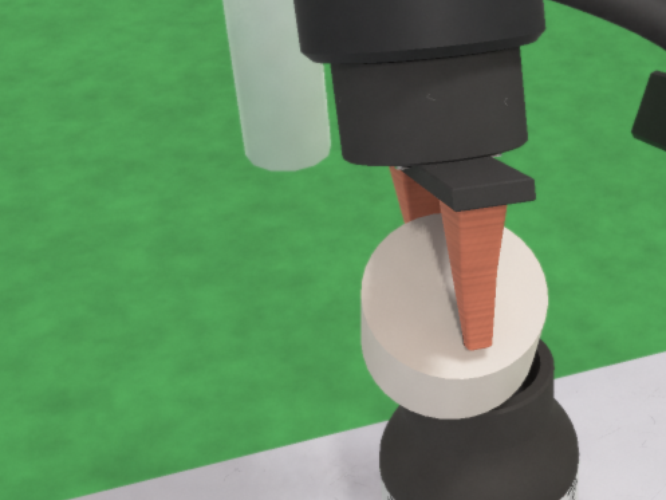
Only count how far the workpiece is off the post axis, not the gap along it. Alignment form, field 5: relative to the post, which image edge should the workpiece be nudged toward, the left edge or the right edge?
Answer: Right edge

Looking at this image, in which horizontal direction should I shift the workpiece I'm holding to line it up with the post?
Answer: To the right.

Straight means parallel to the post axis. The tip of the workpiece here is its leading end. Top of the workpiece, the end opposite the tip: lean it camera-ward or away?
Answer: Away

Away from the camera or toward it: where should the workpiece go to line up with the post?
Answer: Away from it

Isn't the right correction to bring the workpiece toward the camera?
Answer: No

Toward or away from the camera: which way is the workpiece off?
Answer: Toward the camera

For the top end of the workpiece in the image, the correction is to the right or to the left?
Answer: left

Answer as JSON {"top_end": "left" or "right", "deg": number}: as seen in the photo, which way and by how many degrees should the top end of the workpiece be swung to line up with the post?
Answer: {"top_end": "left", "deg": 5}
